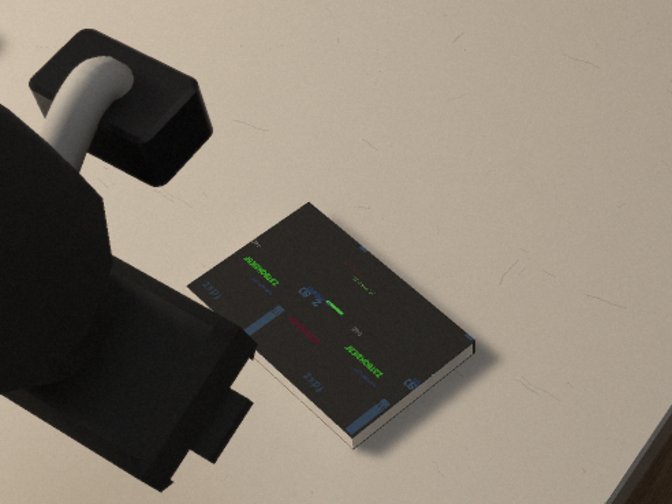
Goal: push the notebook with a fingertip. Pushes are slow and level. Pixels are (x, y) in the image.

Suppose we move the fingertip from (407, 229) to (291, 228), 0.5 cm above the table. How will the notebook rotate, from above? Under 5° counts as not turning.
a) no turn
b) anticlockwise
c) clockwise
b
